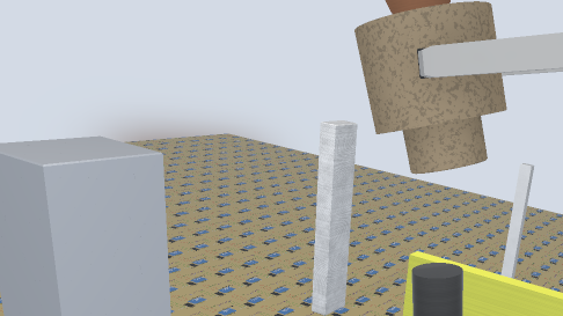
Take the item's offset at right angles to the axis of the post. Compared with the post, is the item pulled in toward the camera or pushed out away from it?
Pulled in

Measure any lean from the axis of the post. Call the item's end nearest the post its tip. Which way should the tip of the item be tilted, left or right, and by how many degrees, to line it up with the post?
Left, 9.9 degrees

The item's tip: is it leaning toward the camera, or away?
toward

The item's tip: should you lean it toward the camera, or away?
away

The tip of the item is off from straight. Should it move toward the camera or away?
away

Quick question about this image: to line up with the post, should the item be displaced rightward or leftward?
It should be displaced leftward.
